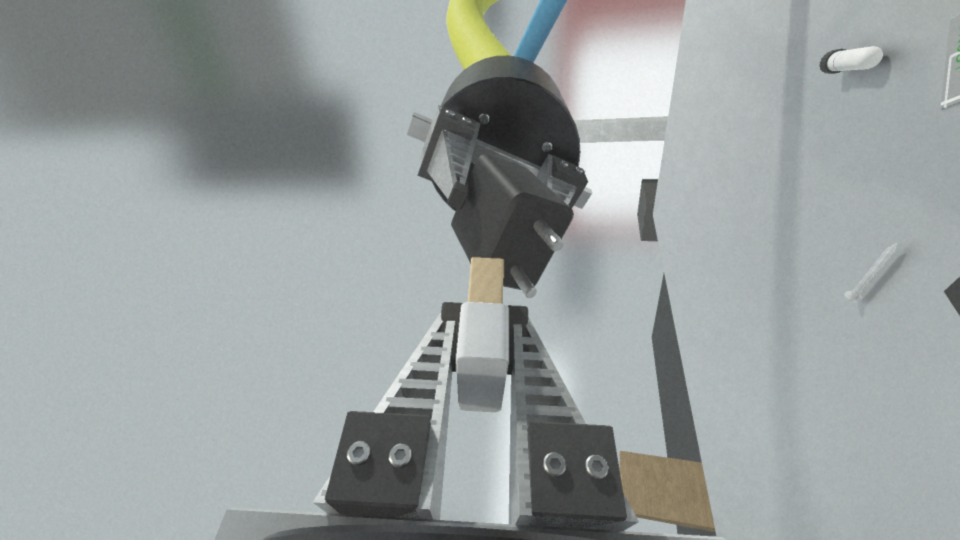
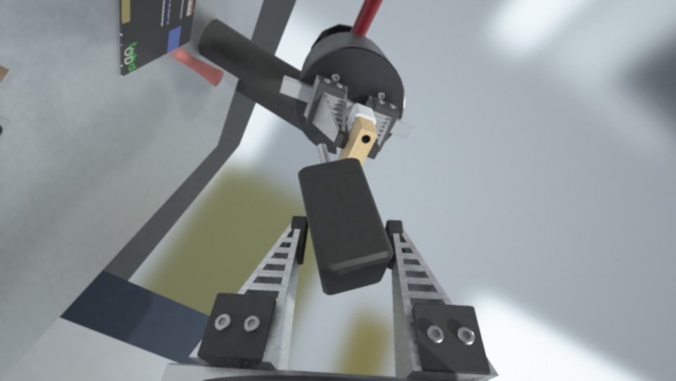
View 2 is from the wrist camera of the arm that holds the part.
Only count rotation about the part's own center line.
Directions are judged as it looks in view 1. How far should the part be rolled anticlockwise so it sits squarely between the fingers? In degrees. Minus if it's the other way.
0
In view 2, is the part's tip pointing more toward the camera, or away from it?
Away
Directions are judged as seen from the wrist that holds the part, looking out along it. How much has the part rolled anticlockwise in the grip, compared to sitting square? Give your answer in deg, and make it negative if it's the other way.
0
